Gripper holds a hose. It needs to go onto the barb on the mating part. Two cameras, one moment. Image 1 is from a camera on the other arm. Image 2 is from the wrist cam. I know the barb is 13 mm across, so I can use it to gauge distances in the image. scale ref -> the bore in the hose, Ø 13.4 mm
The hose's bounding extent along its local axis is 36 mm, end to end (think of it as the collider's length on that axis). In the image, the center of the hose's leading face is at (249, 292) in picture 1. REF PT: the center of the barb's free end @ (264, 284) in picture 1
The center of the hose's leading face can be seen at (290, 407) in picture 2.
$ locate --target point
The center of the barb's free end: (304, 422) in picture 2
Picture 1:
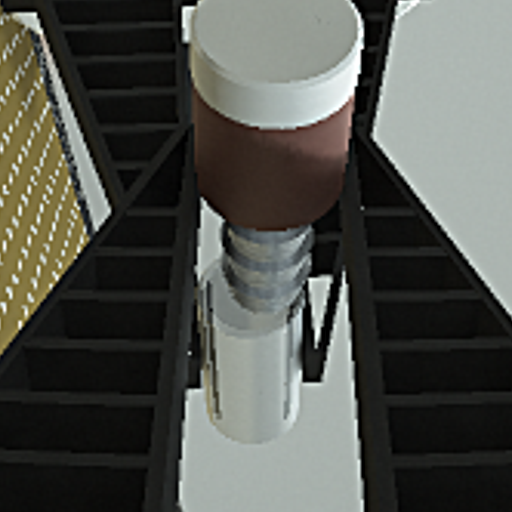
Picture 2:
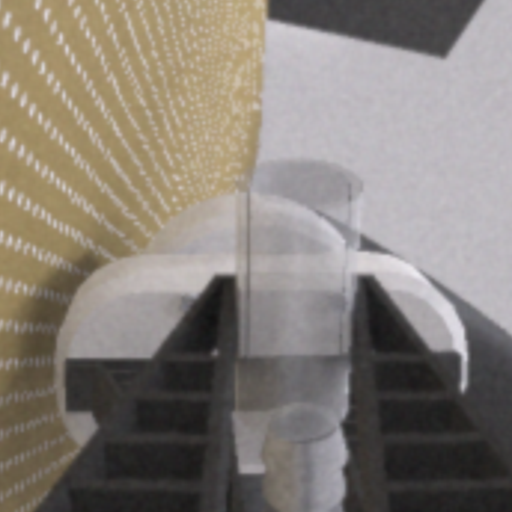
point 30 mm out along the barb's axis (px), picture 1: (259, 382)
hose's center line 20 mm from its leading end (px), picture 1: (251, 357)
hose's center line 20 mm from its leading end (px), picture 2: (295, 290)
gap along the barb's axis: 3.7 mm
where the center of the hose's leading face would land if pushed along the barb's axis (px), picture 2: (290, 427)
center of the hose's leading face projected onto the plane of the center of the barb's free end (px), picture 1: (250, 278)

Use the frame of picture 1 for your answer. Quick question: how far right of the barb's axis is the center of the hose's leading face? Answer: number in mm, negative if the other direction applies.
-2.2

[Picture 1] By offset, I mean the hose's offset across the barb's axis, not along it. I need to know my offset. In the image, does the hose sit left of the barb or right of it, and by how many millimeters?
Left of it, 2.2 mm

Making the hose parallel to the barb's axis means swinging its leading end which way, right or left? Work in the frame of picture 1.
right

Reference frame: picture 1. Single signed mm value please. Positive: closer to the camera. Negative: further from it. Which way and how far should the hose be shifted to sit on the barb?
1.0

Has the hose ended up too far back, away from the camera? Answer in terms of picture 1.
Yes
